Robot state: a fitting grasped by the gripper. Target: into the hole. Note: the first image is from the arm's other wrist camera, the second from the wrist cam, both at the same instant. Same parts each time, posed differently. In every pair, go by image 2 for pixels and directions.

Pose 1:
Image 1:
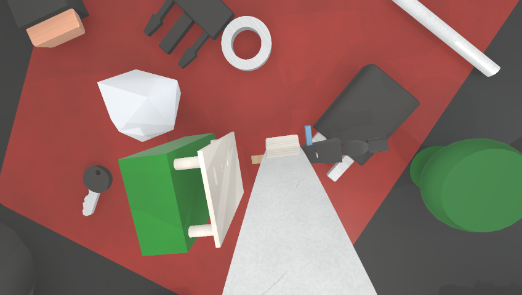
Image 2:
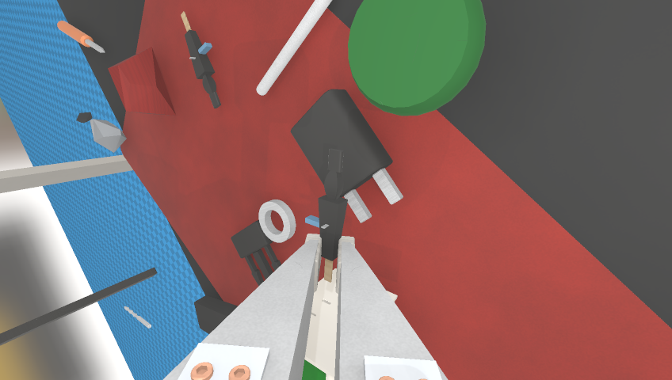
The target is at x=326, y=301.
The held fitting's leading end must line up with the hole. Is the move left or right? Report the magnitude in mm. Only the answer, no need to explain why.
right, 0.1 mm
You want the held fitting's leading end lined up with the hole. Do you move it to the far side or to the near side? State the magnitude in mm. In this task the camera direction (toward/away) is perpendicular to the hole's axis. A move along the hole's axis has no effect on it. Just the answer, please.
far side, 0.2 mm
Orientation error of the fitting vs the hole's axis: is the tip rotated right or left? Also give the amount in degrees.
0 degrees
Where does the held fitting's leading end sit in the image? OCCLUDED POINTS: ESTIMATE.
x=327, y=280

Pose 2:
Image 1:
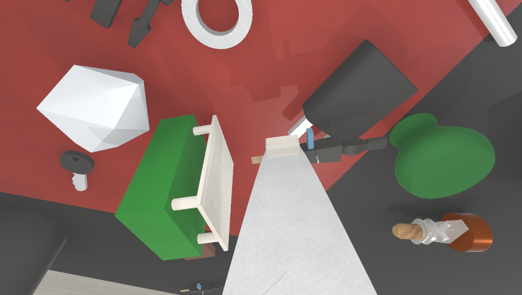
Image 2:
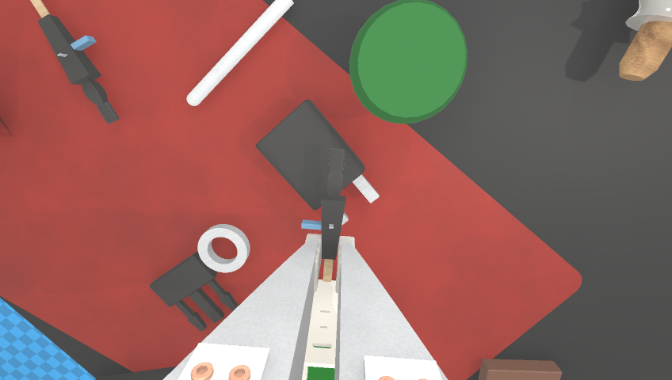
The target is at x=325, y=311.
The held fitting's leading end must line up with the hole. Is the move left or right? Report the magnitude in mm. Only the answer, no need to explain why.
right, 0.1 mm
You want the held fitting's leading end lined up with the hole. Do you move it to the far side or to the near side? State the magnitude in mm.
near side, 0.1 mm
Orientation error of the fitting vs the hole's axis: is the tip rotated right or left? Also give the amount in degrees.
left, 1 degree
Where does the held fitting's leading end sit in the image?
x=327, y=281

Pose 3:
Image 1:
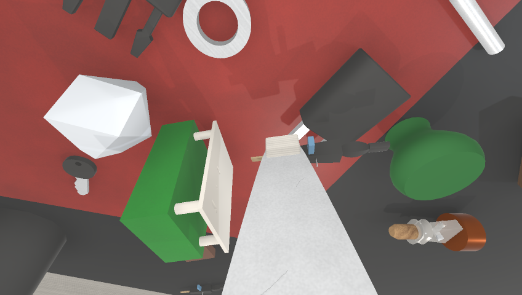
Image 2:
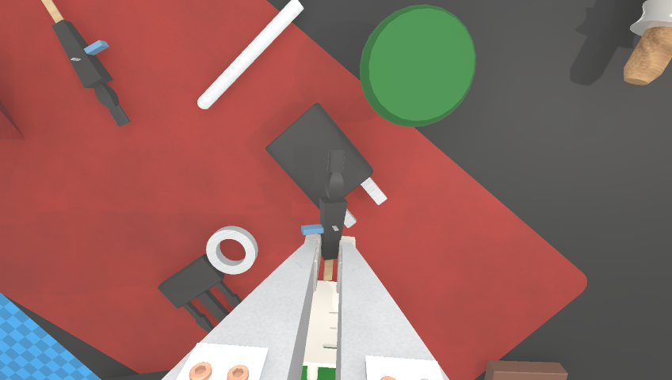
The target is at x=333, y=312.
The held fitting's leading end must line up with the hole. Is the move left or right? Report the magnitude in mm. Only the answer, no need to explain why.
right, 4.6 mm
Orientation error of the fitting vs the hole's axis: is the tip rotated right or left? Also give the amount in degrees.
0 degrees
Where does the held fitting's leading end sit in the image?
x=327, y=280

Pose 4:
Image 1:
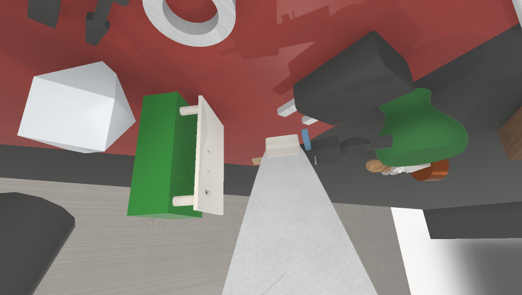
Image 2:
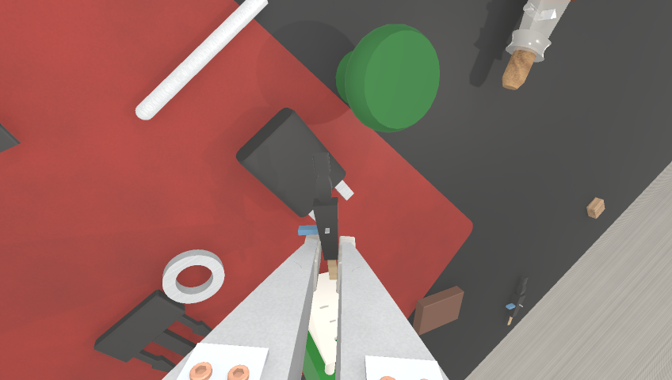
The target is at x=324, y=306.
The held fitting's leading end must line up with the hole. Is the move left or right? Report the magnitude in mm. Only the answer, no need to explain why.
left, 4.0 mm
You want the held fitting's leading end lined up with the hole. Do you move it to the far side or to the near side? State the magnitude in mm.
far side, 7.3 mm
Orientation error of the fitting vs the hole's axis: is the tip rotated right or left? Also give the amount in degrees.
right, 9 degrees
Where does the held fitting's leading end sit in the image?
x=333, y=279
